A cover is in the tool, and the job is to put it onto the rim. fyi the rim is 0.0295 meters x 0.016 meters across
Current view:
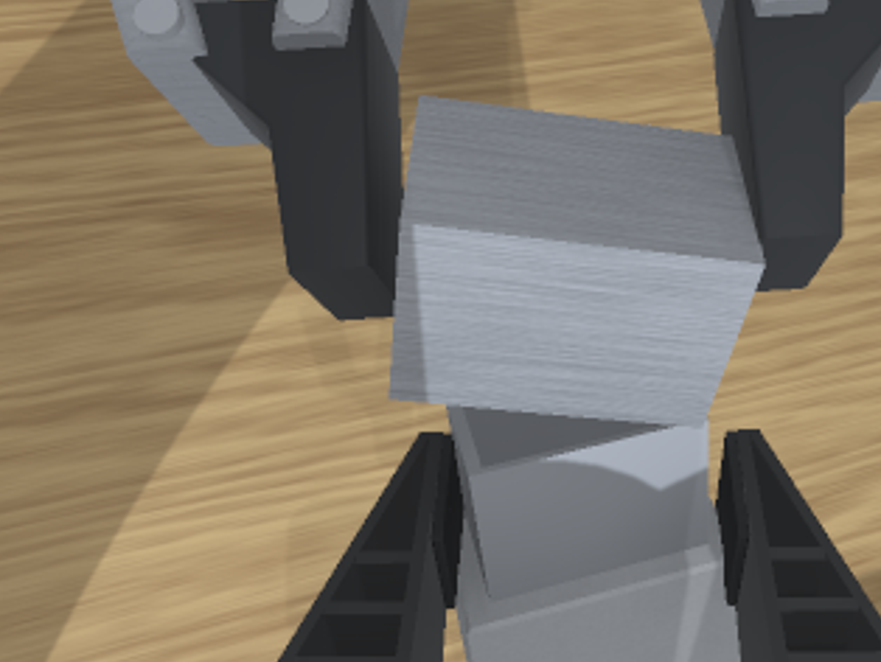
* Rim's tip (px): [572, 406]
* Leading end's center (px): [548, 346]
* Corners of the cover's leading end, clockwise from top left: [406, 269], [683, 299], [701, 429], [388, 401]
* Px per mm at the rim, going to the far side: 5.1
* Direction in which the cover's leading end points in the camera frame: [-0.17, 0.70, 0.69]
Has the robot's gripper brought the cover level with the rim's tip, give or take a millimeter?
No
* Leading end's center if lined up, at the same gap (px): [567, 342]
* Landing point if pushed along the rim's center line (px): [554, 410]
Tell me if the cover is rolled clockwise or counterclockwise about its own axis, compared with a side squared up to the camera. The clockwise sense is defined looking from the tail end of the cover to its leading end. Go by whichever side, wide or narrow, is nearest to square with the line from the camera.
Counterclockwise
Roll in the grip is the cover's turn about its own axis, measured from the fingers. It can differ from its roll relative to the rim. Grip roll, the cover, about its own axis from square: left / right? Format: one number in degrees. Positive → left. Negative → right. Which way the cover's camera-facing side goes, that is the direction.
+1.1
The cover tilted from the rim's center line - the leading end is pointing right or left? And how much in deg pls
12.6° left
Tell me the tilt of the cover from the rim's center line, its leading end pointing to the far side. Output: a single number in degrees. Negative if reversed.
+10.3
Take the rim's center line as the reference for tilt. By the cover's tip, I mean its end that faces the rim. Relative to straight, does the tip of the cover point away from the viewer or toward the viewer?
away
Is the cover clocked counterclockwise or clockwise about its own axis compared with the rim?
Clockwise
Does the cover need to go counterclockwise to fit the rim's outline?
Yes
